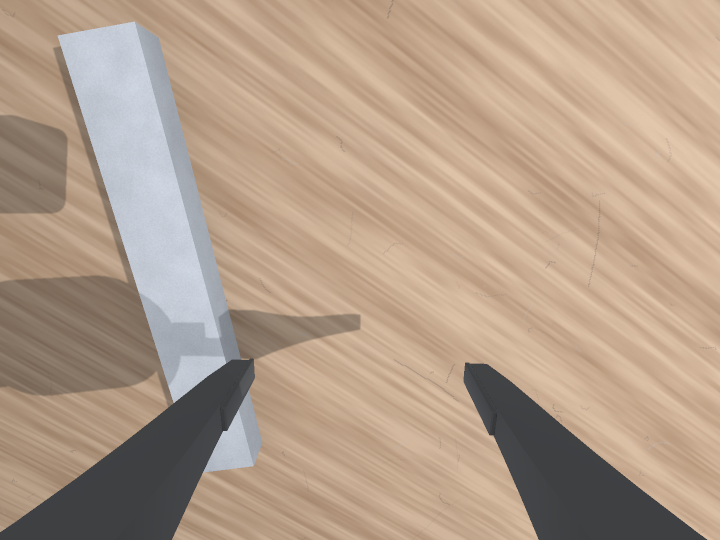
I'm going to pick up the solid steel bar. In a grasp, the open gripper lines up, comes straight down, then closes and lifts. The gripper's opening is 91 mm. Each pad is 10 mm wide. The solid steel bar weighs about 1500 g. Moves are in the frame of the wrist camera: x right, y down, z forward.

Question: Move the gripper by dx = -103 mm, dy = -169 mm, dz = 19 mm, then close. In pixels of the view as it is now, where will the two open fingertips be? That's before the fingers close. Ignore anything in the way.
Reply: [52, 9] and [239, 12]

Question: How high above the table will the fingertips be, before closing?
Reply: 9 mm

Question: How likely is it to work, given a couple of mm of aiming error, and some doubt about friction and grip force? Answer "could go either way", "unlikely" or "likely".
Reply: unlikely

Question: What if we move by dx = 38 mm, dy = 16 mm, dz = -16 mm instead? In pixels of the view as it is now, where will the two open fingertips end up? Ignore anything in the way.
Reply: [340, 419] and [572, 423]

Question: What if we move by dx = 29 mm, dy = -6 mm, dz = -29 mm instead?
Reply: [312, 372] and [568, 377]

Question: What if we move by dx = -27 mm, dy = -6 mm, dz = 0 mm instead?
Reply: [193, 354] and [402, 358]
